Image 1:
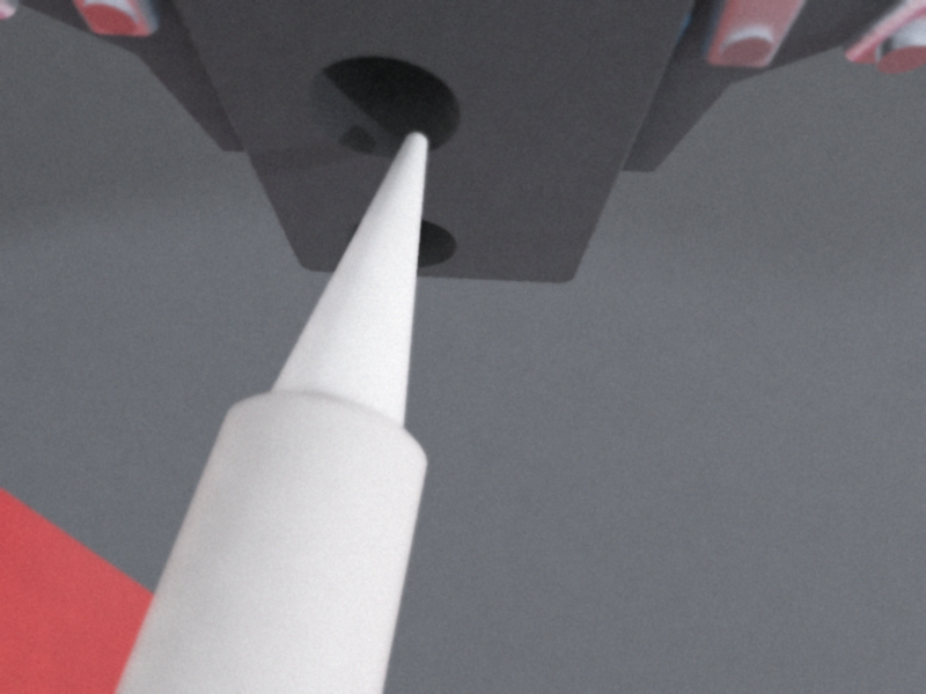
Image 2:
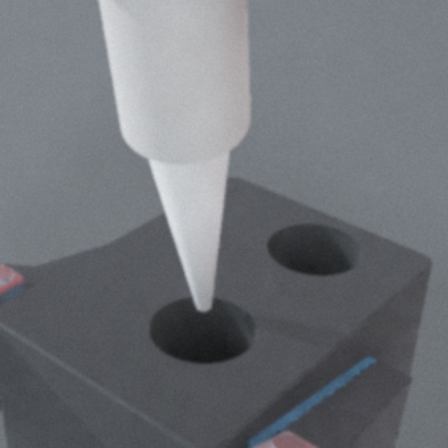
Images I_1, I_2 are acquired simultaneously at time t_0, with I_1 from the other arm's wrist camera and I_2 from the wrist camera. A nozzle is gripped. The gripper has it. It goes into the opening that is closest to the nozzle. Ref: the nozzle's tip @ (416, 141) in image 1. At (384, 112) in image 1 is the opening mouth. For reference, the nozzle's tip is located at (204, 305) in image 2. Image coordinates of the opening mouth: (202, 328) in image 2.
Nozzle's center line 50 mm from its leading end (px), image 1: (289, 576)
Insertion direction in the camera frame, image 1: [0.04, -0.94, 0.32]
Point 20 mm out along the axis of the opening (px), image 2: (206, 219)
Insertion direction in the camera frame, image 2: [-0.02, 0.84, 0.54]
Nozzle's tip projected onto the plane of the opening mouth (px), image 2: (203, 307)
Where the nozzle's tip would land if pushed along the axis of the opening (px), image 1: (416, 138)
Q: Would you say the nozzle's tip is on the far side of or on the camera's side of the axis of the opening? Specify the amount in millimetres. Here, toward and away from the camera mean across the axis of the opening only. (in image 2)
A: Far side, 5.5 mm
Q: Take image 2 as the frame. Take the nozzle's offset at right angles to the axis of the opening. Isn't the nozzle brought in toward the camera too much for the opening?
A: No
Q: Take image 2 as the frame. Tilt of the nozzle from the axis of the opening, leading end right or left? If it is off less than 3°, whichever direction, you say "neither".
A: Right
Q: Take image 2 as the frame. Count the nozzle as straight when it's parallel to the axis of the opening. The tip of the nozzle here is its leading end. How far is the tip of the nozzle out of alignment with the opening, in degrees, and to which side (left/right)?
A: 5 degrees, right
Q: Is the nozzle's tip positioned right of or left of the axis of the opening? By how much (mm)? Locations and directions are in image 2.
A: 0.0 mm
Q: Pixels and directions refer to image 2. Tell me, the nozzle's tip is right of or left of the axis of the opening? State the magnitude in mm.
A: 0.0 mm
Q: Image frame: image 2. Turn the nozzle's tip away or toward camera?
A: toward
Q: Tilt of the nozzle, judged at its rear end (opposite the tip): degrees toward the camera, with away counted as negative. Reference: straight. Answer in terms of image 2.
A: 16°
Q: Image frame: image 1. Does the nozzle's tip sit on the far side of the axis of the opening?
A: Yes
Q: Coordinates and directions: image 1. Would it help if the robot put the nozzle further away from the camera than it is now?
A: No
